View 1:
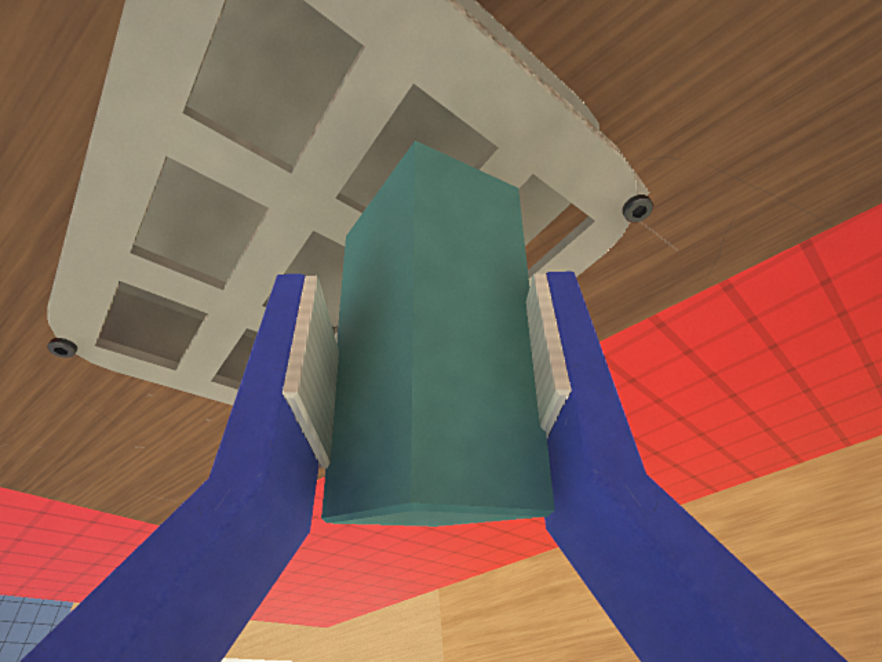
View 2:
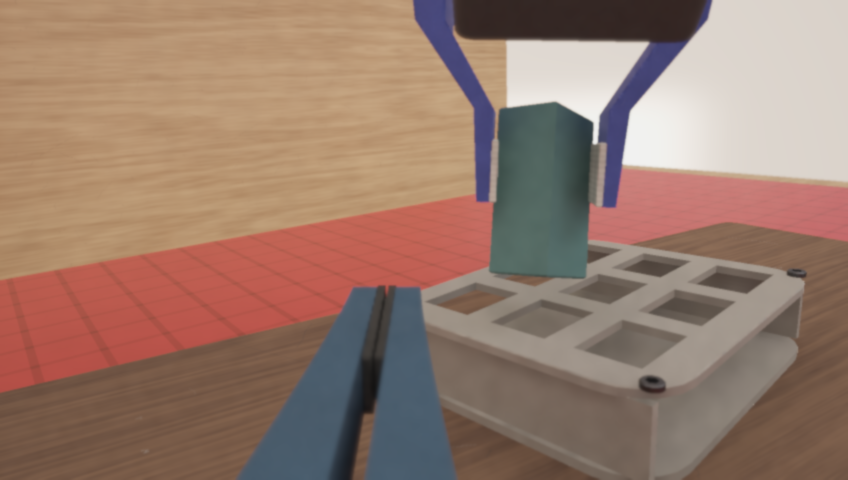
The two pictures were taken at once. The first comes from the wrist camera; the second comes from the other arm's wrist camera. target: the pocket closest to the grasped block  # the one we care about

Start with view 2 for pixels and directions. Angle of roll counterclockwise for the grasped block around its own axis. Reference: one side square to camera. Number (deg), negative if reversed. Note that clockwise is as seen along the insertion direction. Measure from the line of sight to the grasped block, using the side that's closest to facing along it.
-28.0

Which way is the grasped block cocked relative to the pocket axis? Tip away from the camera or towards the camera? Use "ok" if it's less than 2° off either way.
towards

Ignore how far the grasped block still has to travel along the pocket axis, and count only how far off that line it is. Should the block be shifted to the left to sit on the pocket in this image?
No

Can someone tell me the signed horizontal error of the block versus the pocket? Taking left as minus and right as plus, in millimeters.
-1 mm

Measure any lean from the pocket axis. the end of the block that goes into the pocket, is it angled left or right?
left

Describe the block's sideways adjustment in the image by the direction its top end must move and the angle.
Left, 3.2°

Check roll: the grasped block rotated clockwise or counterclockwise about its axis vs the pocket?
counterclockwise

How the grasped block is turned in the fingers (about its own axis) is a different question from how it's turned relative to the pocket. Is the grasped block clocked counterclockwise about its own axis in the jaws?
no
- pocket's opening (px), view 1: x=414, y=173
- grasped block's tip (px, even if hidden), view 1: x=426, y=210
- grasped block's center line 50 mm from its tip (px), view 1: x=427, y=506
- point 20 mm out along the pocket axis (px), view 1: x=420, y=233
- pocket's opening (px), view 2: x=542, y=317
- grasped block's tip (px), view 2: x=538, y=276
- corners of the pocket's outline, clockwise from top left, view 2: x=490, y=322, x=541, y=299, x=594, y=312, x=544, y=338
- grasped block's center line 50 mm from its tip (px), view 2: x=547, y=119
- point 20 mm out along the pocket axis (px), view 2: x=542, y=257
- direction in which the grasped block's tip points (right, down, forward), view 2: [-0.07, 1.00, -0.04]
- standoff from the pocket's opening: 14 mm
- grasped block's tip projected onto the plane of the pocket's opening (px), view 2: x=538, y=317
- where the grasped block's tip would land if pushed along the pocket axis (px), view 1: x=421, y=171

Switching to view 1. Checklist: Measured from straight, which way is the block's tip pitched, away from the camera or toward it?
The tip is pitched 16.4° toward the camera.

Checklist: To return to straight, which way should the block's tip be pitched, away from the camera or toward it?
The tip should be pitched 16.4° away from the camera.

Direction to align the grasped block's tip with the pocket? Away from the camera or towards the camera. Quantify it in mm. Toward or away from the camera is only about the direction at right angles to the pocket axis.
0 mm
